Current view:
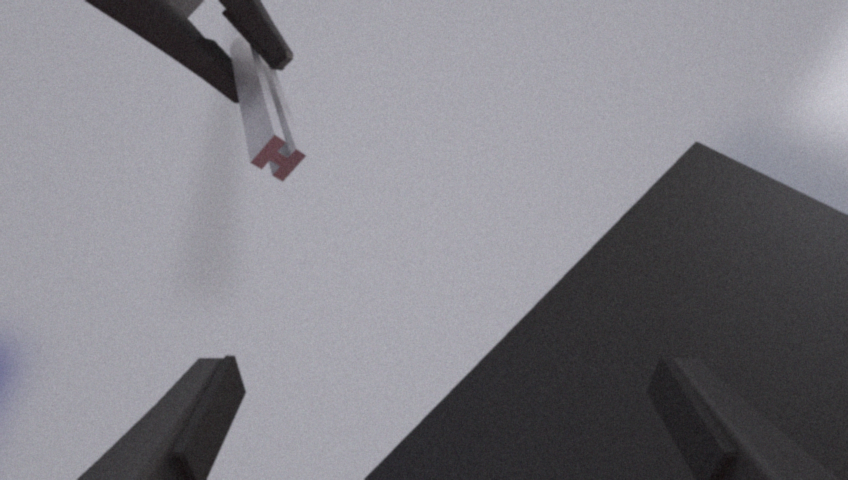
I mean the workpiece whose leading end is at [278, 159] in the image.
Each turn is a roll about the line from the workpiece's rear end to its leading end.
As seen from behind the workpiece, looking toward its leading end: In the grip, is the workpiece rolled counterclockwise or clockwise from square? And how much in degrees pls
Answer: Clockwise, 5°
